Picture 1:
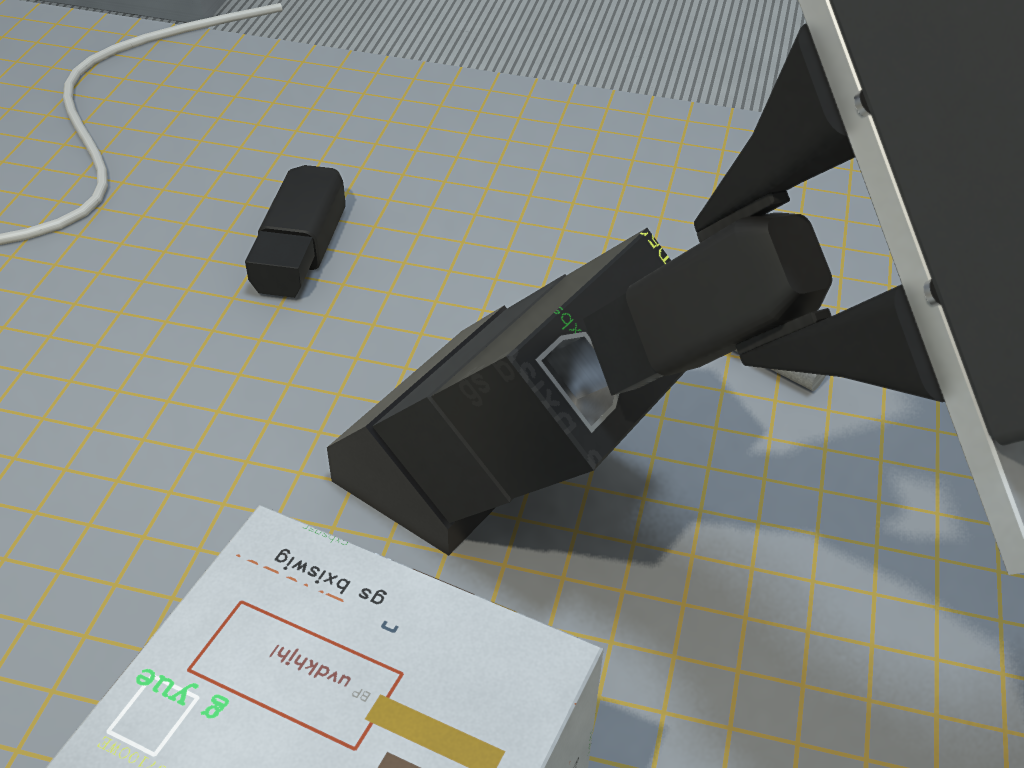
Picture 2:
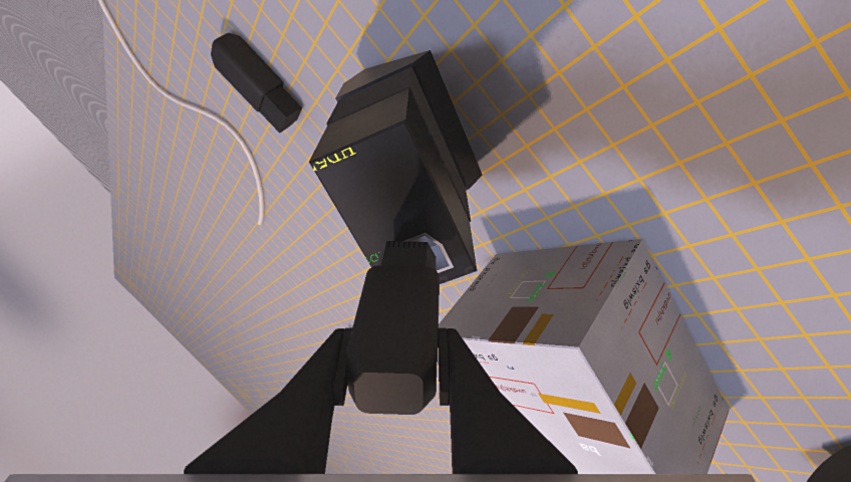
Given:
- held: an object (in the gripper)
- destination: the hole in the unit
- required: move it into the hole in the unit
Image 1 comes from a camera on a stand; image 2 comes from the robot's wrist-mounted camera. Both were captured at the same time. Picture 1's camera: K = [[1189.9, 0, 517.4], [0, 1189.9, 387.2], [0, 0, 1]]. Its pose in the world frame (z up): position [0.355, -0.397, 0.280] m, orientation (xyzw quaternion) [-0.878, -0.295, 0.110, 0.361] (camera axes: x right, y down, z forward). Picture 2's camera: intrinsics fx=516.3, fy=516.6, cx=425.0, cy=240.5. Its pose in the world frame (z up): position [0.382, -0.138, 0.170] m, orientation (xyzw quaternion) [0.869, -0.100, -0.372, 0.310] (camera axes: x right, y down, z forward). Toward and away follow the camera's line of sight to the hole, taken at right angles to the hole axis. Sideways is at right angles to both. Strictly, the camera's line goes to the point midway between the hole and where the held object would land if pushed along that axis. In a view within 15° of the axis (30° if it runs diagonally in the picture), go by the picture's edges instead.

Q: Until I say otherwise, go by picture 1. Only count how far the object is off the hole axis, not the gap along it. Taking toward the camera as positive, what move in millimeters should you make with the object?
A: 5.6 mm

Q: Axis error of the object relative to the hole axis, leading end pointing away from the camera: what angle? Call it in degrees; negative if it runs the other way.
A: -1

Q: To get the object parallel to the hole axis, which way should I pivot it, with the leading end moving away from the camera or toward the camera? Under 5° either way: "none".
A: none

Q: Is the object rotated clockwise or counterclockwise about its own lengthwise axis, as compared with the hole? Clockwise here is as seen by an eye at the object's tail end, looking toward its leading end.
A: Clockwise

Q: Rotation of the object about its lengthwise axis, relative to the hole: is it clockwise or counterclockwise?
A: Clockwise

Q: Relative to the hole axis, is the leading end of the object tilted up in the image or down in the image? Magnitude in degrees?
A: Down, 2°

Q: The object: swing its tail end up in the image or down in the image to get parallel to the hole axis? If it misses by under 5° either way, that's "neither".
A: neither
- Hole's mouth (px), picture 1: (584, 376)
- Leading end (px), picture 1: (618, 352)
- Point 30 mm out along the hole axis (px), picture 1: (663, 339)
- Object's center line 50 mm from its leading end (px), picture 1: (767, 271)
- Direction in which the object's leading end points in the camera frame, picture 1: [-0.53, 0.30, 0.79]
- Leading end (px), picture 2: (407, 259)
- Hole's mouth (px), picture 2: (415, 259)
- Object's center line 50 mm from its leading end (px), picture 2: (392, 365)
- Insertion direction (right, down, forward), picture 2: [0.00, -0.51, 0.86]
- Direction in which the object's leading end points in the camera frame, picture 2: [0.04, -0.49, 0.87]
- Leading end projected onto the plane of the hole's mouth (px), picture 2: (408, 246)
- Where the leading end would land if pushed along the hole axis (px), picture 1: (597, 362)

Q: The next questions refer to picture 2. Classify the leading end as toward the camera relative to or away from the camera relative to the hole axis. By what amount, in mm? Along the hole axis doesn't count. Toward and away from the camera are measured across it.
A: Toward, 5.2 mm

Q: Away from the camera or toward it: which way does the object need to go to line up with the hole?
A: away
